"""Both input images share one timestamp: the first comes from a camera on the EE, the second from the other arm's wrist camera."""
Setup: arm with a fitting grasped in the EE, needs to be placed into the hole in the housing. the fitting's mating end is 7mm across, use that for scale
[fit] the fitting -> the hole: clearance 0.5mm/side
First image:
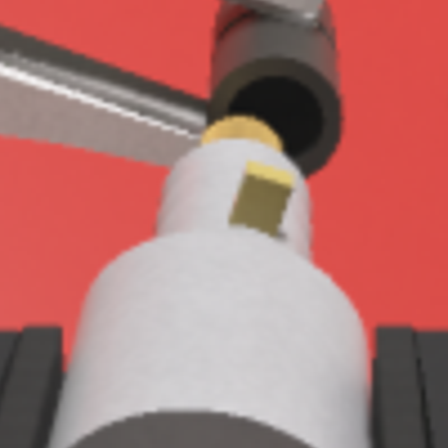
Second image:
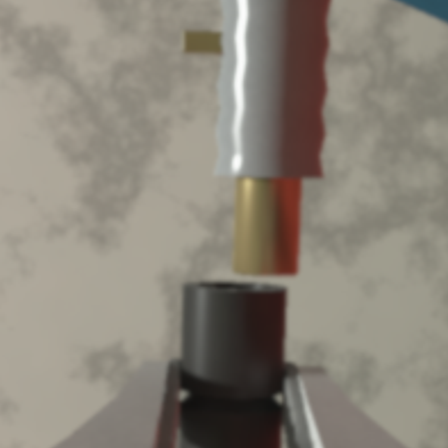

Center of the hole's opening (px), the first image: (274, 122)
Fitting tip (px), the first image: (239, 156)
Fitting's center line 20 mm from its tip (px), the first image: (230, 270)
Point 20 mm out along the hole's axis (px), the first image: (275, 230)
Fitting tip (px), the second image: (265, 273)
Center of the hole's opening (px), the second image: (235, 285)
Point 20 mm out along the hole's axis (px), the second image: (241, 95)
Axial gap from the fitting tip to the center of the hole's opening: 1.6 mm
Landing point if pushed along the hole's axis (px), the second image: (264, 288)
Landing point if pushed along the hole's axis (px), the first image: (239, 148)
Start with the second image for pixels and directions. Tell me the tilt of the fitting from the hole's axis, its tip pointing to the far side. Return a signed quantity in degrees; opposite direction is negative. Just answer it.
1
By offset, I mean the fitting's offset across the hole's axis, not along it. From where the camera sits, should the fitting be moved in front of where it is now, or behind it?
behind
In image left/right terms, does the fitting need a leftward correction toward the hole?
Yes
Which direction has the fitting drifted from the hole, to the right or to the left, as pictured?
It has drifted to the right.
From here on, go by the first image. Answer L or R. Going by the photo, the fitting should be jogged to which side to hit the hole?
R
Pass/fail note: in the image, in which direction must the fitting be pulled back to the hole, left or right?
Right
